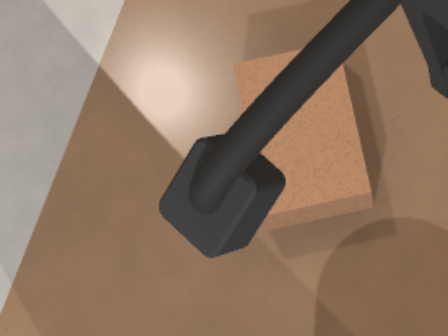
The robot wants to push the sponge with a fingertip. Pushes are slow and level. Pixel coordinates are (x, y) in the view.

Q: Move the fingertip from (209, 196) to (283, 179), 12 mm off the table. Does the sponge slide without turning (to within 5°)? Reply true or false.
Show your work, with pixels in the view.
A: In the view, it goes mostly right.
The center of mass is at (303, 135).
The push's line passes below the center of mass.
Pushing right, below the center of mass, turns it counterclockwise.
Answer: false
